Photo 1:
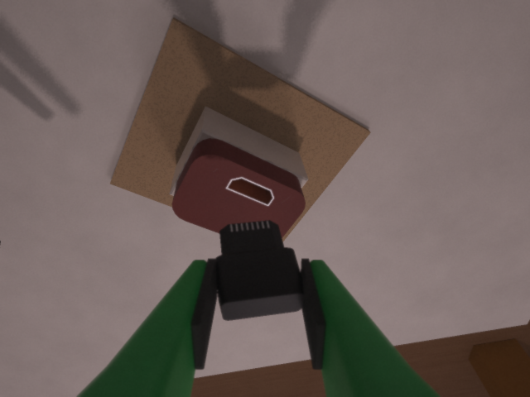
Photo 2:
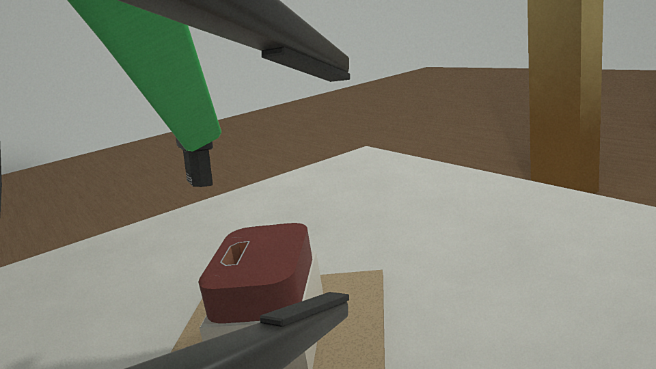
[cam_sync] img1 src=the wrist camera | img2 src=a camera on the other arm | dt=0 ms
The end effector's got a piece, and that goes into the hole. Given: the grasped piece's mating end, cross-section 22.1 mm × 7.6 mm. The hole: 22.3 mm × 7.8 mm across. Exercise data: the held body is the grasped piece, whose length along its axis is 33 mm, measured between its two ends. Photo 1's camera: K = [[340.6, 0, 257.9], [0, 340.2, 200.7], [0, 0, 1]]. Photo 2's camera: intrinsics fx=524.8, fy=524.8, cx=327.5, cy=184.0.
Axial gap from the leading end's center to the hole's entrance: 38 mm
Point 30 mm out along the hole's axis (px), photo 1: [256, 232]
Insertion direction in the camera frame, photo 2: [0.14, 0.94, 0.32]
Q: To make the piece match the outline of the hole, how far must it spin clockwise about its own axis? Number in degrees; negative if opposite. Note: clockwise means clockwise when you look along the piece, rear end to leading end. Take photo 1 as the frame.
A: +30
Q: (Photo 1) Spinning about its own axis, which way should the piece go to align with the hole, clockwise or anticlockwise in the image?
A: It should go clockwise.
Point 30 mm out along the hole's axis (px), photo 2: [220, 192]
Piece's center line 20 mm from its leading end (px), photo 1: [257, 272]
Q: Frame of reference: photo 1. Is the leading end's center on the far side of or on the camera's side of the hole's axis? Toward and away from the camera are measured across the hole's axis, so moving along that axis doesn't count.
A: Camera's side
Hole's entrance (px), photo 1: [252, 190]
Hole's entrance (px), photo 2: [234, 253]
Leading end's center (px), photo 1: [249, 228]
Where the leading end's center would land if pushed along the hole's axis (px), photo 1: [245, 175]
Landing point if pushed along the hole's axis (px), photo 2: [217, 261]
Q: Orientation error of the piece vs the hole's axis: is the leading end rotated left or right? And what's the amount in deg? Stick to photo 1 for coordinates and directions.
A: 4 deg left
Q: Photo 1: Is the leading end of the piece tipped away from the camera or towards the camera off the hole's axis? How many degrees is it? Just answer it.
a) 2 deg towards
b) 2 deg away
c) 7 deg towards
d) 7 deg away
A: c
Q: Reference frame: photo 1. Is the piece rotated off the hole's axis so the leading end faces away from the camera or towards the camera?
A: Towards
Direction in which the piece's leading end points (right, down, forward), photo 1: [-0.15, -0.67, 0.72]
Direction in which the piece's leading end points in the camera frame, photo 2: [0.07, 0.98, 0.21]
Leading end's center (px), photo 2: [198, 182]
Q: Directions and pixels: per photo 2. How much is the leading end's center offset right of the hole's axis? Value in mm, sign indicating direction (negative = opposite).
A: -8
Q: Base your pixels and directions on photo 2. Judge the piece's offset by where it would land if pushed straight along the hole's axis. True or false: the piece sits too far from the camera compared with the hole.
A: False
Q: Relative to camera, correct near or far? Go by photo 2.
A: Far
